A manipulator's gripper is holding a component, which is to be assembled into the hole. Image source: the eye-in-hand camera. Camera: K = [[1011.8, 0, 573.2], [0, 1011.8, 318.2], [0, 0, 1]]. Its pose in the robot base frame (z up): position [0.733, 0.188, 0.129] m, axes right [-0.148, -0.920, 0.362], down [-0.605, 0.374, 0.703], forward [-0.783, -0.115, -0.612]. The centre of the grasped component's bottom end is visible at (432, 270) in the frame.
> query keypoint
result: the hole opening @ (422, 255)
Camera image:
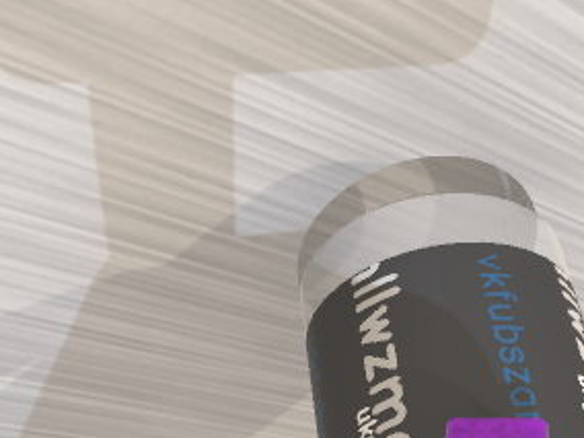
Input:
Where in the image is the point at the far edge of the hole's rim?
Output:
(452, 328)
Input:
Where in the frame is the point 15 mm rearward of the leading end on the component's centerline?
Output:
(452, 362)
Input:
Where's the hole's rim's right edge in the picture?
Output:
(535, 210)
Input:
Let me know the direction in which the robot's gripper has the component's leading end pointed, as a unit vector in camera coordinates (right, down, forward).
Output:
[-0.25, -0.81, 0.53]
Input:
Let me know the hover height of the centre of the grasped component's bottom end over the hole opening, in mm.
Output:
12
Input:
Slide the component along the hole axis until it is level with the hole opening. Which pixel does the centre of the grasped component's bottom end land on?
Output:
(409, 215)
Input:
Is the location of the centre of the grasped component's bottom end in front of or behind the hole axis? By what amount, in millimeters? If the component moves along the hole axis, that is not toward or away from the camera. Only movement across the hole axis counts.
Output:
9 mm in front
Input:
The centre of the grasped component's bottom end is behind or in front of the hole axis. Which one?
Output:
In front
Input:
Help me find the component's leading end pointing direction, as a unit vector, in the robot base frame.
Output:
[0.11, -0.14, -0.98]
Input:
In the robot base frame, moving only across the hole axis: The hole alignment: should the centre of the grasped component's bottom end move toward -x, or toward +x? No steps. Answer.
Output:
-x
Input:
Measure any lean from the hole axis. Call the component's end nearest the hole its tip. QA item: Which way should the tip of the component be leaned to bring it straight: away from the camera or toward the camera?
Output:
The tip should be leaned 6° away from the camera.
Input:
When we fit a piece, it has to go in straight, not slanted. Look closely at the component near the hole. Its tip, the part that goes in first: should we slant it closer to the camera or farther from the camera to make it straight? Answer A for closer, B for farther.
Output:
B
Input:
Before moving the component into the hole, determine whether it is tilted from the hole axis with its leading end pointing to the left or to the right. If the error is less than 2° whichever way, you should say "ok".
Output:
Right
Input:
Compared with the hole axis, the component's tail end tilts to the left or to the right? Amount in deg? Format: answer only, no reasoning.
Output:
8° left
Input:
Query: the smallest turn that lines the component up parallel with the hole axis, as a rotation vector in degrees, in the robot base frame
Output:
[8, 6, 0]
